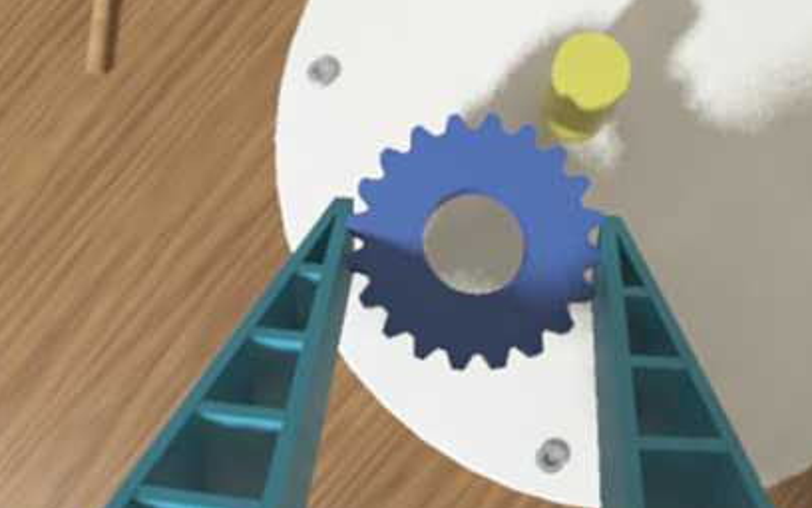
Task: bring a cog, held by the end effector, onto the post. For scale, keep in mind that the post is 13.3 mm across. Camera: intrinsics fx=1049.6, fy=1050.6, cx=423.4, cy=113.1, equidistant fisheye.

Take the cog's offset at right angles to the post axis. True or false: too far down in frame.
True
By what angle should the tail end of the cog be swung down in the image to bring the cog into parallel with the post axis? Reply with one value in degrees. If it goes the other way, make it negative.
-0.5
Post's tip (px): (592, 68)
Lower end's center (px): (472, 245)
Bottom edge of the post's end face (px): (594, 105)
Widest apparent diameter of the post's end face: 76 px
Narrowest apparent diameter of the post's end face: 72 px
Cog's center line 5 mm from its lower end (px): (475, 241)
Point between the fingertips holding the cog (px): (475, 242)
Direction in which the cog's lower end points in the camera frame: [-0.05, 0.26, 0.97]
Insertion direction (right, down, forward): [0.02, 0.26, 0.96]
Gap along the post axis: 2.5 mm
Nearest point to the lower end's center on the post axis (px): (594, 64)
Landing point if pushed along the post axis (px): (472, 248)
